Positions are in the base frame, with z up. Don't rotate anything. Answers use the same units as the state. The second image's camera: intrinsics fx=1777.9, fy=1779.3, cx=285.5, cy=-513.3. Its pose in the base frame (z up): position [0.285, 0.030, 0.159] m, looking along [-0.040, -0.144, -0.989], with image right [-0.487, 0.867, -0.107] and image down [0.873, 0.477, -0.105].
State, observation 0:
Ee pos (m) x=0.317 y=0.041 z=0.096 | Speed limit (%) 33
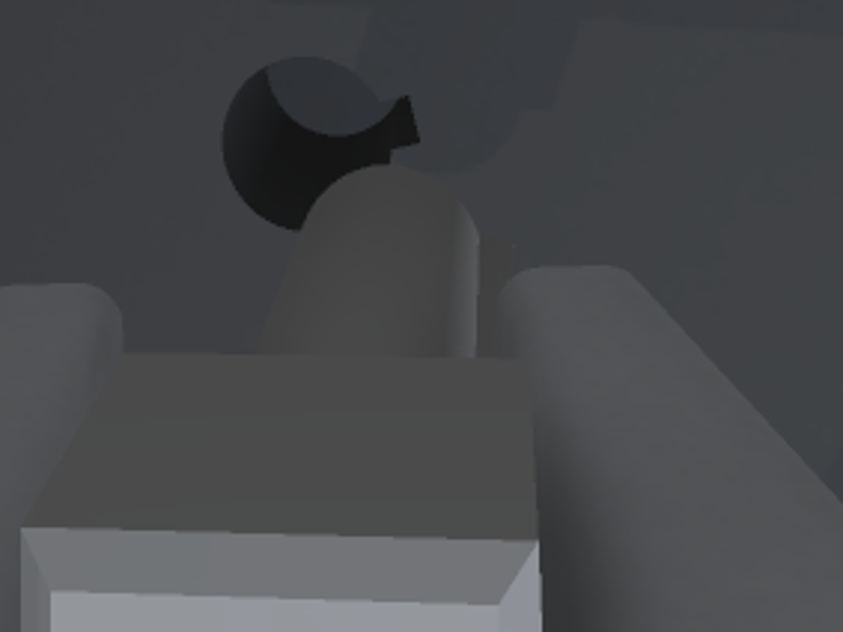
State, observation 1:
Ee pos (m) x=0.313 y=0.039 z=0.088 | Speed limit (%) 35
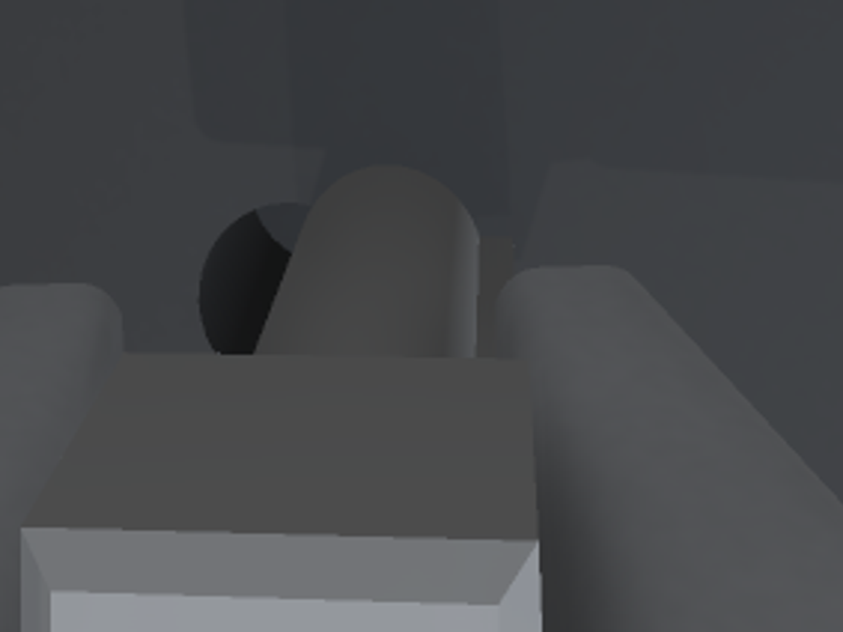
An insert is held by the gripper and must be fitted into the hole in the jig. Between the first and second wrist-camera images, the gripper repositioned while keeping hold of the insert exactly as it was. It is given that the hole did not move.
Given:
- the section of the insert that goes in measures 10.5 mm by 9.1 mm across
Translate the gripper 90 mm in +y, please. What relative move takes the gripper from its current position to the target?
x=0.000 y=0.090 z=0.000
